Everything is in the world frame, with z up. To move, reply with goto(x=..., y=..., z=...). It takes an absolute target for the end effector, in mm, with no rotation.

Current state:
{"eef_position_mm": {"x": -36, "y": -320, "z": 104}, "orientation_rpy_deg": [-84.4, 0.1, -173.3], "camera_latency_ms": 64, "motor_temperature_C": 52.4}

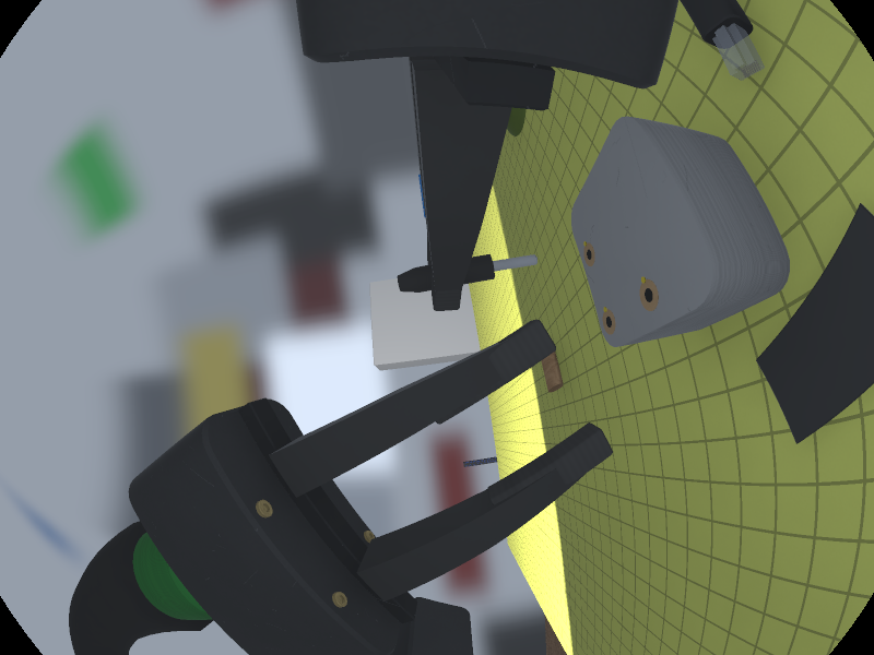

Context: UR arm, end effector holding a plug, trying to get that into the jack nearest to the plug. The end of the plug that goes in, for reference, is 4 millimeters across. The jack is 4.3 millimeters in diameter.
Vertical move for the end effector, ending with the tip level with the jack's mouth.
goto(x=-36, y=-320, z=82)
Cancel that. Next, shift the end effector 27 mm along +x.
goto(x=-9, y=-320, z=104)
